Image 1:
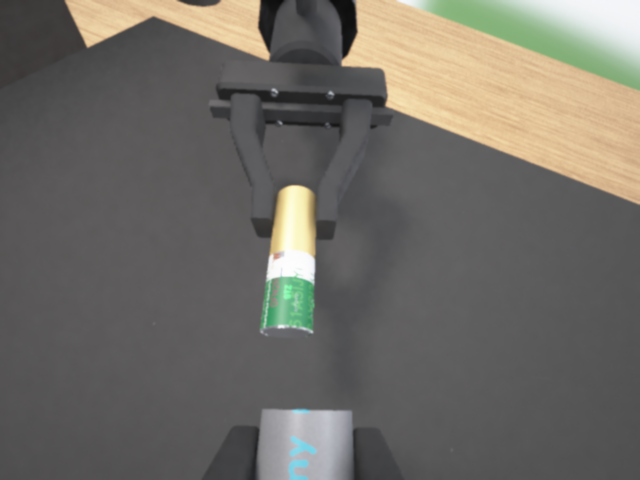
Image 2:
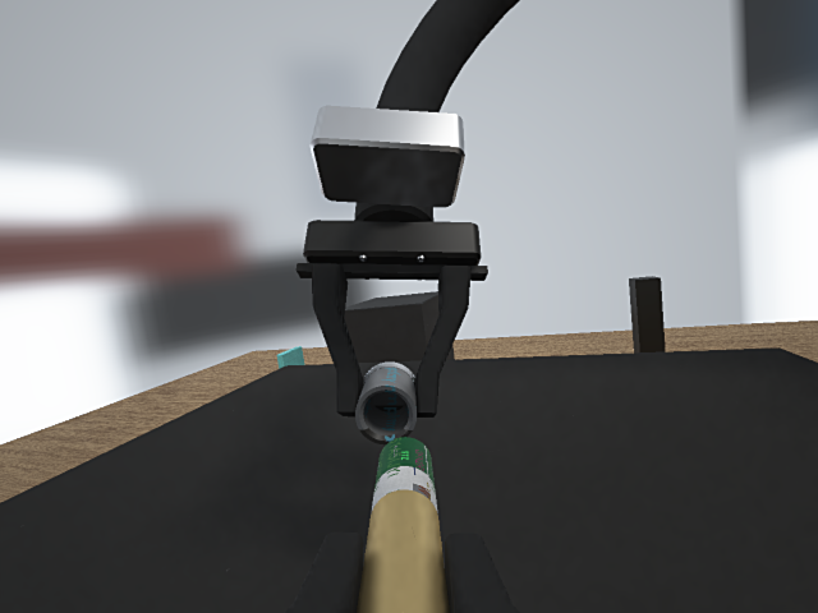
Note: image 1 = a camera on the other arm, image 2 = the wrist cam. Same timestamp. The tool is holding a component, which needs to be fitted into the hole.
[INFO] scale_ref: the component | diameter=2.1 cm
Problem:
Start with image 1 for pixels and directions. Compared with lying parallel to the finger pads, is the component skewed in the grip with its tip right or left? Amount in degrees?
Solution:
0°

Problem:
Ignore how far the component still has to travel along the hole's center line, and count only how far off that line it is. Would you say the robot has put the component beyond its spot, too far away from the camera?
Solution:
Yes
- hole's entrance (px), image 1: (307, 409)
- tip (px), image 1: (286, 333)
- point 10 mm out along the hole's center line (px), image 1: (308, 375)
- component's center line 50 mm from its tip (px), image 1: (294, 229)
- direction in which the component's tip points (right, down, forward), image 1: [-0.01, 0.84, -0.54]
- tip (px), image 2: (405, 461)
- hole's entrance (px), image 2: (386, 415)
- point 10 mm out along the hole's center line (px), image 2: (384, 425)
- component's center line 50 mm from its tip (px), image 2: (403, 572)
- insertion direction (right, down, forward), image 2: [0.00, -0.10, 0.99]
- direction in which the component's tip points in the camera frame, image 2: [0.00, -0.10, 0.99]
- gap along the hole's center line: 25.7 mm
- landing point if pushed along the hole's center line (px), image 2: (405, 430)
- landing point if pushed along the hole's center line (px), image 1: (280, 409)
